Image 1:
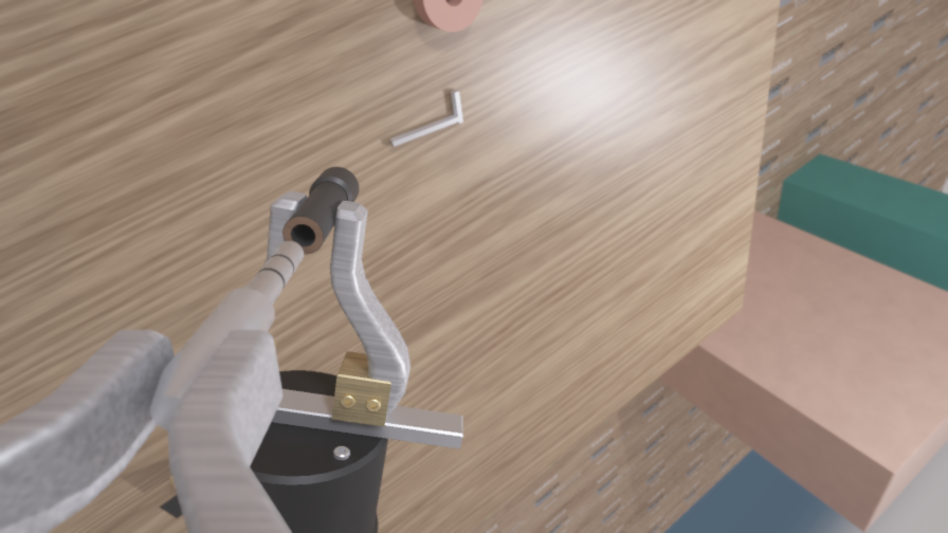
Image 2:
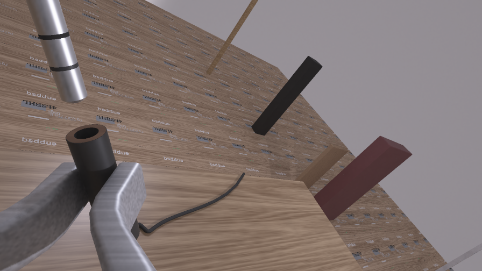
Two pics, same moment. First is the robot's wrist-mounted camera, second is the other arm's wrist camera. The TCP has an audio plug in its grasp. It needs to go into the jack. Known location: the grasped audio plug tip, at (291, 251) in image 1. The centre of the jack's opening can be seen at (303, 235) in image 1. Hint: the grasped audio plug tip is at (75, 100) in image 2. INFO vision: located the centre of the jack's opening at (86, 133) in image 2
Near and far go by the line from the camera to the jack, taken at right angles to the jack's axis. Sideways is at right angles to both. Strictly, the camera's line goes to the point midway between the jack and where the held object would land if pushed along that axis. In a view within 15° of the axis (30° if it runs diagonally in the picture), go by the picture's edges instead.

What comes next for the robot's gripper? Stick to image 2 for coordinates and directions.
It's lined up and straight, so slide it straight in.
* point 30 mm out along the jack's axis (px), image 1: (265, 287)
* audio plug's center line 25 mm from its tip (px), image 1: (257, 299)
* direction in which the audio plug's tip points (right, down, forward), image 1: [0.00, -0.42, 0.91]
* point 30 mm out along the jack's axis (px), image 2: (50, 23)
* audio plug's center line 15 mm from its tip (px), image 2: (56, 43)
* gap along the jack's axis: 10 mm
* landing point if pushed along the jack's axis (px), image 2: (86, 133)
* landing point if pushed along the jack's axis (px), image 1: (303, 235)
